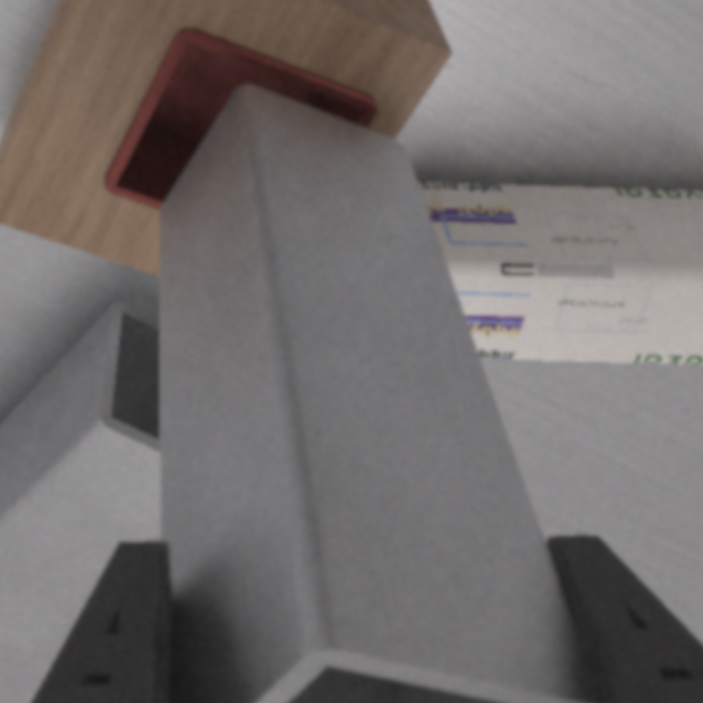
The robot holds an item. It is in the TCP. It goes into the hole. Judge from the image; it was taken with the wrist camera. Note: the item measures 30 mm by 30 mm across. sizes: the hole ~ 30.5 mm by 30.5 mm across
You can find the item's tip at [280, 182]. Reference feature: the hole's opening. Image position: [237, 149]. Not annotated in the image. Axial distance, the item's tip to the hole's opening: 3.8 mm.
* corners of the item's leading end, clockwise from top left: [241, 80], [411, 146], [315, 271], [154, 217]
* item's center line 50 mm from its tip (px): [333, 495]
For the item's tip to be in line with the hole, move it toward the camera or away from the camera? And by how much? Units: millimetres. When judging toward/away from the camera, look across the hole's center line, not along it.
toward, 4.2 mm
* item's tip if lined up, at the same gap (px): [237, 164]
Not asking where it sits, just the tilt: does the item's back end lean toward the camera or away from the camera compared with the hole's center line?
away
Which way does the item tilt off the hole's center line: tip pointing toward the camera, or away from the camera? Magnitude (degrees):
toward, 2 degrees
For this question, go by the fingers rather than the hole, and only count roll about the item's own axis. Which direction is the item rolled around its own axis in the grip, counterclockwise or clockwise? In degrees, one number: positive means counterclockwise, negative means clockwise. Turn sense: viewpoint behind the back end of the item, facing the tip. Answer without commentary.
-29
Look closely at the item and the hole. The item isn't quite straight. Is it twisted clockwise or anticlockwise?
clockwise
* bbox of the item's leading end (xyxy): [154, 80, 411, 271]
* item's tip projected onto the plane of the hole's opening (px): [279, 167]
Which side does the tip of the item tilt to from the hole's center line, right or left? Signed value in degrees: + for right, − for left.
-3
